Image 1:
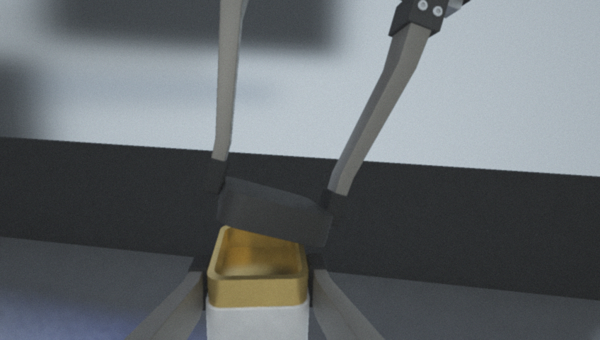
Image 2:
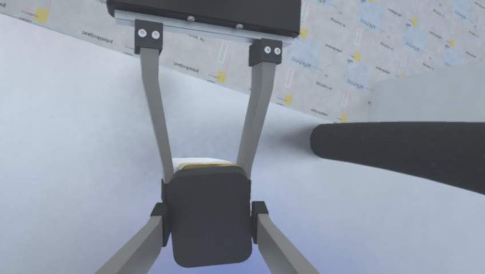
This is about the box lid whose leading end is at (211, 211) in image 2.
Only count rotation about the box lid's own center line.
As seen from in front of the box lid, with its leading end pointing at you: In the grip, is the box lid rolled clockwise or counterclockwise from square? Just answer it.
Clockwise
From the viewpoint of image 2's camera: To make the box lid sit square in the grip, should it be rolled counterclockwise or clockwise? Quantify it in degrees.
Clockwise, 4 degrees
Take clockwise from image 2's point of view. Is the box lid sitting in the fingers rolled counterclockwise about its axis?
Yes
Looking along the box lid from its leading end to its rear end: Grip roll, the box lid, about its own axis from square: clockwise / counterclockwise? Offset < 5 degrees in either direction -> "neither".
neither
